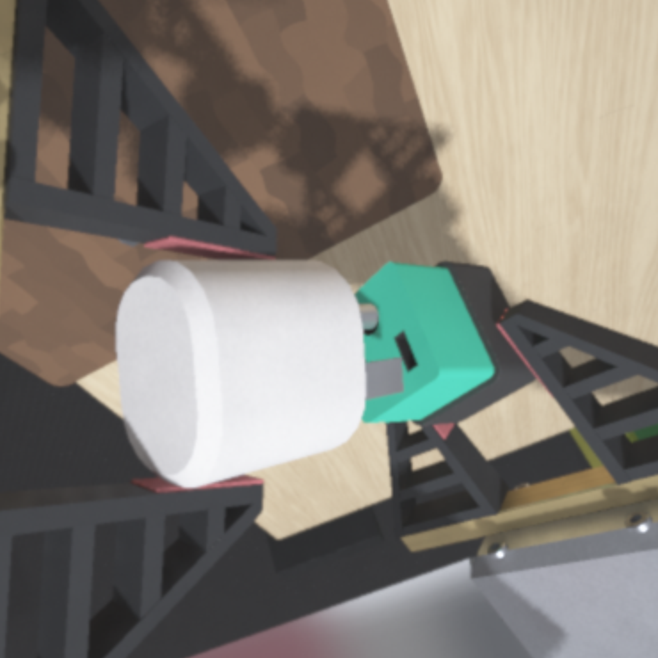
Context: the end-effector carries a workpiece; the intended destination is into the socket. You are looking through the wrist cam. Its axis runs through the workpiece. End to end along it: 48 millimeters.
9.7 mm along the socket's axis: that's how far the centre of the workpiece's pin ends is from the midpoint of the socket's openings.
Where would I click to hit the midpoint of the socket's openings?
[377, 344]
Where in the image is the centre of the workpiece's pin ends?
[372, 346]
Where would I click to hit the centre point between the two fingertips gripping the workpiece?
[255, 368]
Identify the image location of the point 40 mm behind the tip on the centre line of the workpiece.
[201, 369]
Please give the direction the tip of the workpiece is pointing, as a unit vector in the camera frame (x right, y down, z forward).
[0.76, -0.09, 0.64]
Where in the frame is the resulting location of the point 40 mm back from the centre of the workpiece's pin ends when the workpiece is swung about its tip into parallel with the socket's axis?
[183, 345]
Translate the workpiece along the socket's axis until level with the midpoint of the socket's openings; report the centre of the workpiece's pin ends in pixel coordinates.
[408, 347]
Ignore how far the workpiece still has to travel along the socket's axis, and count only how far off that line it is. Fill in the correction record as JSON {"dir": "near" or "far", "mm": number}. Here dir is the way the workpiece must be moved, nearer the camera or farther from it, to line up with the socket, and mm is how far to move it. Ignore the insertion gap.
{"dir": "far", "mm": 8.7}
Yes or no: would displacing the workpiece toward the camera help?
No
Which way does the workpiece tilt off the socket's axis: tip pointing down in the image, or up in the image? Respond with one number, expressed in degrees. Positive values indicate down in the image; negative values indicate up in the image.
-5
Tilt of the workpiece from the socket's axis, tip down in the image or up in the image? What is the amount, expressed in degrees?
Up, 5°
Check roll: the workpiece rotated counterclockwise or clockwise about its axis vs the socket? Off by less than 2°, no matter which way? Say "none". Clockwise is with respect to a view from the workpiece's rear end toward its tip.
Clockwise
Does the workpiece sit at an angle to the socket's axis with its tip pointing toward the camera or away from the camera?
Away
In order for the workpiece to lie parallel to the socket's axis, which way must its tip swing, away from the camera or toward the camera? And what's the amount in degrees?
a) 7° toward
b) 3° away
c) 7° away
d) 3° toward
a
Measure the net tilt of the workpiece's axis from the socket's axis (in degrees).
9°
